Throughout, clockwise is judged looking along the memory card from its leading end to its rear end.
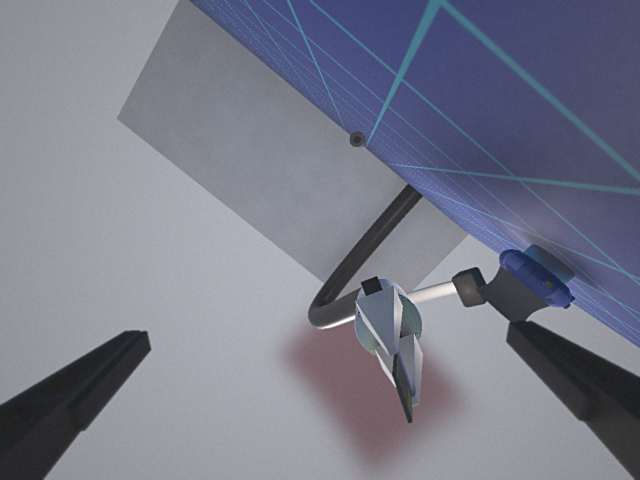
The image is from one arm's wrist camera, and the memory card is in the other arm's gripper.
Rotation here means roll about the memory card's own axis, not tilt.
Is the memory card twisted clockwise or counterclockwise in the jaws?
clockwise
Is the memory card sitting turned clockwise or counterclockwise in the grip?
clockwise
